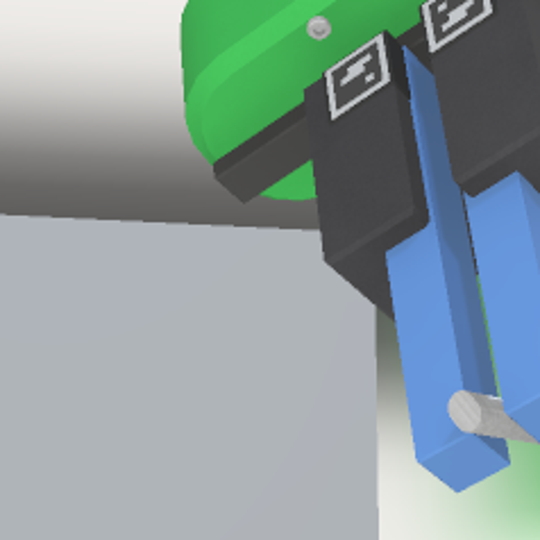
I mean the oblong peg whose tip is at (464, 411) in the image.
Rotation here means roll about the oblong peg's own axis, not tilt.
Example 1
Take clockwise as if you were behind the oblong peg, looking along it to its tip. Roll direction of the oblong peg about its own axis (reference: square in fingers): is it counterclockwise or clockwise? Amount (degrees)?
clockwise, 18.2°
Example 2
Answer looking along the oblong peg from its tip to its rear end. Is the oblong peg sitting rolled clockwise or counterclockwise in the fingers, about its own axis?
counterclockwise
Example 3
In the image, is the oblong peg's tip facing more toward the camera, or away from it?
toward
